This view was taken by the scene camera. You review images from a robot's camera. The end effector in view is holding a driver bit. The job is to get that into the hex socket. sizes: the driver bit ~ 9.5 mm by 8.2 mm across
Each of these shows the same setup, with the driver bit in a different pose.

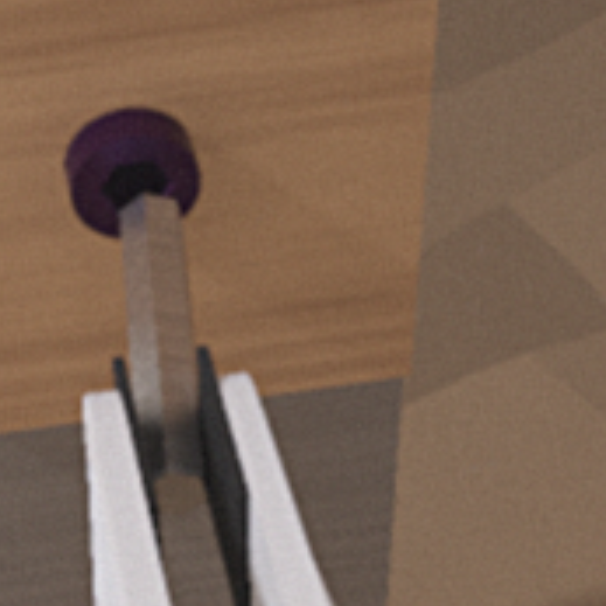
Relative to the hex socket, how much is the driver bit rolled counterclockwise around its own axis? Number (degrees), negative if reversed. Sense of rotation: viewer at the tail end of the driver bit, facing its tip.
-18

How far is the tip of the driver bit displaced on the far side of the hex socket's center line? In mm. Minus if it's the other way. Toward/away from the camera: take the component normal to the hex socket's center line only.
1

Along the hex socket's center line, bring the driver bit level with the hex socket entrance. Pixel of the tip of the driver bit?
(145, 193)

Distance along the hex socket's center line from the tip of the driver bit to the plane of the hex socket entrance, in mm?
5 mm

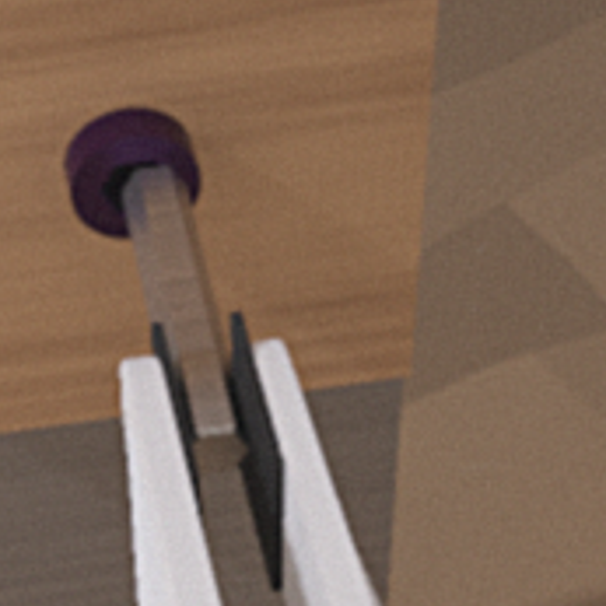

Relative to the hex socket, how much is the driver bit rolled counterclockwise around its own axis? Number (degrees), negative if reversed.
0

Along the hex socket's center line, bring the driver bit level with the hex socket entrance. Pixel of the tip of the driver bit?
(153, 186)

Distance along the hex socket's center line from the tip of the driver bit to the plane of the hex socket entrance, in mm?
0 mm

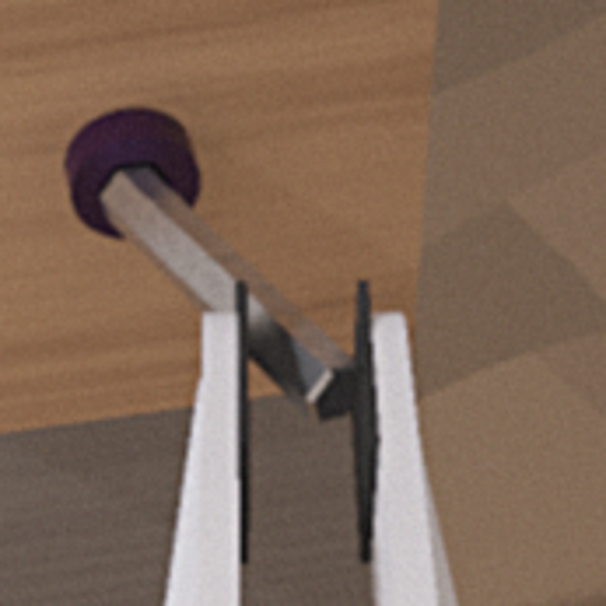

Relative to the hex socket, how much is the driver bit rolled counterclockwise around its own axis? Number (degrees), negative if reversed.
-16

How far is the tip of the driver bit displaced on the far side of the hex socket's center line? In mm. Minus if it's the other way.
-1

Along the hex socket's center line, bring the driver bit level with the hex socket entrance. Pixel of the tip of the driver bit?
(124, 186)

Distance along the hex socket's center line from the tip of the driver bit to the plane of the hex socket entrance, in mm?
1 mm

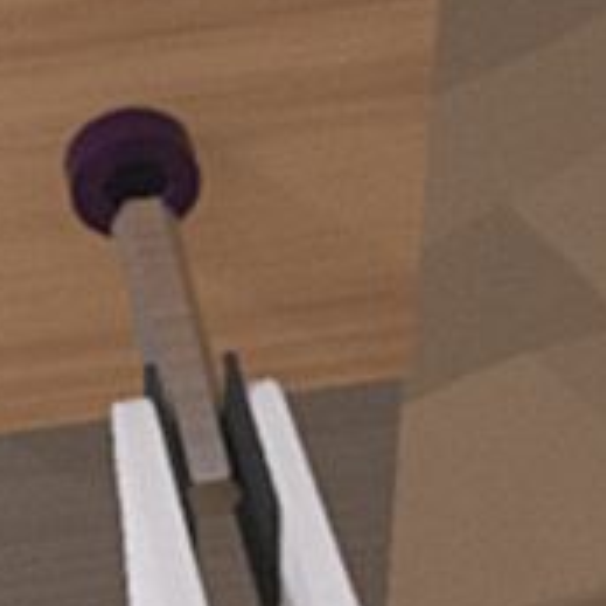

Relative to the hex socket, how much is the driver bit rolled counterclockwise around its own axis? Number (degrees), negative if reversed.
0

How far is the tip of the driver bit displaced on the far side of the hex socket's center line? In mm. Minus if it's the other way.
0

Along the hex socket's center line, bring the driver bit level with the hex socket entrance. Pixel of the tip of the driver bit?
(136, 189)

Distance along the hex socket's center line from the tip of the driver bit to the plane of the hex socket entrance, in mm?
7 mm

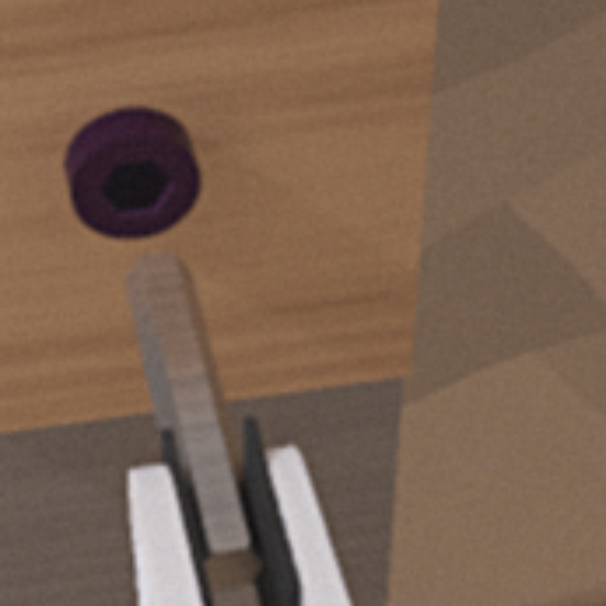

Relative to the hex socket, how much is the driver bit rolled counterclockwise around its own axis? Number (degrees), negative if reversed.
0

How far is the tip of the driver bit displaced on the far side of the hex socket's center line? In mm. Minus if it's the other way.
0

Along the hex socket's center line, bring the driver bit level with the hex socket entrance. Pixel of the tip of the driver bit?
(136, 189)

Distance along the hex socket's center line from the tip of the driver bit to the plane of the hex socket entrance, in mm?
19 mm

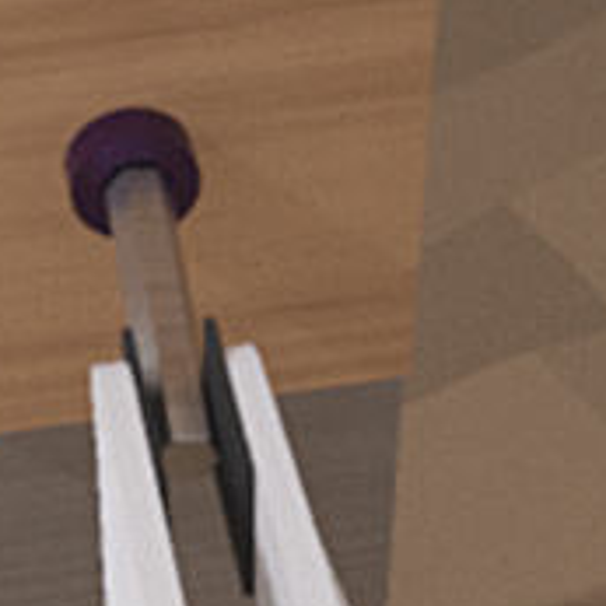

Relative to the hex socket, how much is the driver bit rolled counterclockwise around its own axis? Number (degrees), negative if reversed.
-8

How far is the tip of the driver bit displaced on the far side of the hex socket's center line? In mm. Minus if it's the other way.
0

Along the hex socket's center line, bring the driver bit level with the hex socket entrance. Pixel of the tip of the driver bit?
(137, 188)

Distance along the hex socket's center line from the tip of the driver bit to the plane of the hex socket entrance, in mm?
0 mm

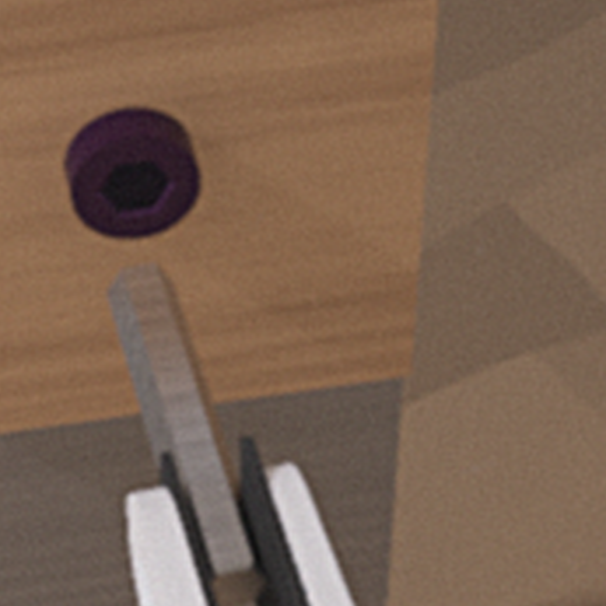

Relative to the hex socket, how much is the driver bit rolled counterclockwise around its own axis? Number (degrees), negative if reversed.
0

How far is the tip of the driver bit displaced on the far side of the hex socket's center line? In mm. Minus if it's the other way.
1

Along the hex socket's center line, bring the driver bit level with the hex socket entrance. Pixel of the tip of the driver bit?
(117, 196)

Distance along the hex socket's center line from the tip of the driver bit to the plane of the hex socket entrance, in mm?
19 mm

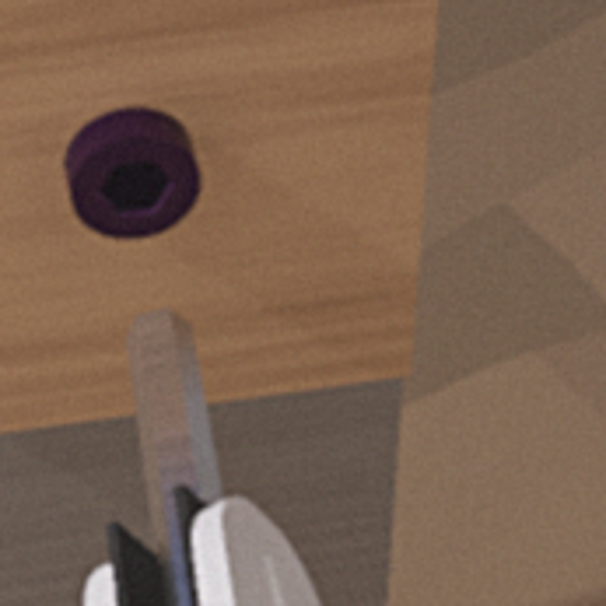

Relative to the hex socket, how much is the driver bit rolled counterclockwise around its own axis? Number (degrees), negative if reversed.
11

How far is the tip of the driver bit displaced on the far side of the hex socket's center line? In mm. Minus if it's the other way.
7

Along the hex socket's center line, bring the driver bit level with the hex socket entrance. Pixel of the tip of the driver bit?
(133, 227)

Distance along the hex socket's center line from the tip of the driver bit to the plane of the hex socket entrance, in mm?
22 mm
